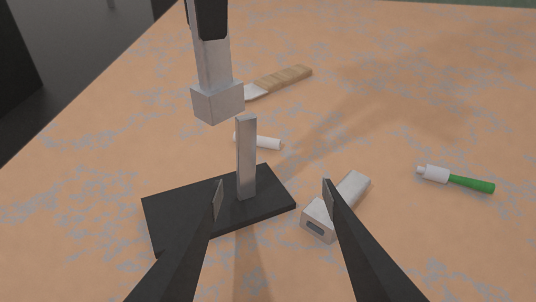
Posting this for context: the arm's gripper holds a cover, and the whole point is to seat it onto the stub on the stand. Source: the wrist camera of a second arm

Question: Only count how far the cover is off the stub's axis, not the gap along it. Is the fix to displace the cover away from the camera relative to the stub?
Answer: Yes

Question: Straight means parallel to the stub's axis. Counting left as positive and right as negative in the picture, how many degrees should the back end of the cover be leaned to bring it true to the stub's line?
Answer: -2.8°

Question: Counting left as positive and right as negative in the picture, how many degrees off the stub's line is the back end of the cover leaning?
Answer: 2.8°

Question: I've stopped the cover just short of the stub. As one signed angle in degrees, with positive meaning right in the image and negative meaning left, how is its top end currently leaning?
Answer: -2.8°

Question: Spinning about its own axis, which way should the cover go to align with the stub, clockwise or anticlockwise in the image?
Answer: It should go clockwise.

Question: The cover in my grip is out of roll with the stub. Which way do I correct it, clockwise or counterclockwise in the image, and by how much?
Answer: Clockwise, by 19.9°.

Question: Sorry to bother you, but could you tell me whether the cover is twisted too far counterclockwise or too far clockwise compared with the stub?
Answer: Counterclockwise

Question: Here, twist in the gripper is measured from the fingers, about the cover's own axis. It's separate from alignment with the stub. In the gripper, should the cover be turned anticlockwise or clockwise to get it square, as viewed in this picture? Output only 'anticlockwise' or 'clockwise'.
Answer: clockwise

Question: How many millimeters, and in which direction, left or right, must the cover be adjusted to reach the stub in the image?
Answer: 13.8 mm, right
